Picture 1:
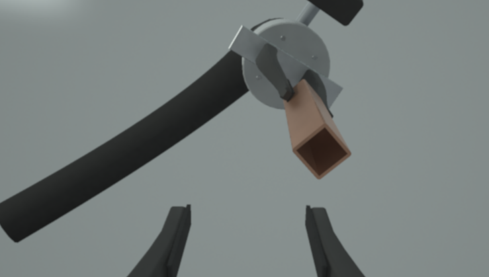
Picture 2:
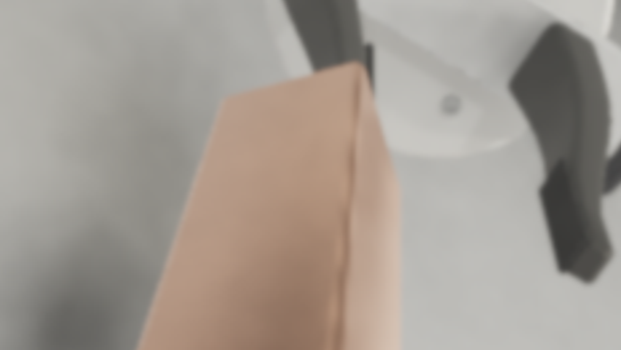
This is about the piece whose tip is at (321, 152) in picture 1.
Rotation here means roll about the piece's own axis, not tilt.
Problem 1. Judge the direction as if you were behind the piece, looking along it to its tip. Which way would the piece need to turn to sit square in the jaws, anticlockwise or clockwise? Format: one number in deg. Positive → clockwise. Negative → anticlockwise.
18

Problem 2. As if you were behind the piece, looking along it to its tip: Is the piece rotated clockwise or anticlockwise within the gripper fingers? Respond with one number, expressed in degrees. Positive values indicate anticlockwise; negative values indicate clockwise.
18

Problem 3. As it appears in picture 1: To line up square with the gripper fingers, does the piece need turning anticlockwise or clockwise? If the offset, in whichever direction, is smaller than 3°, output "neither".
Anticlockwise
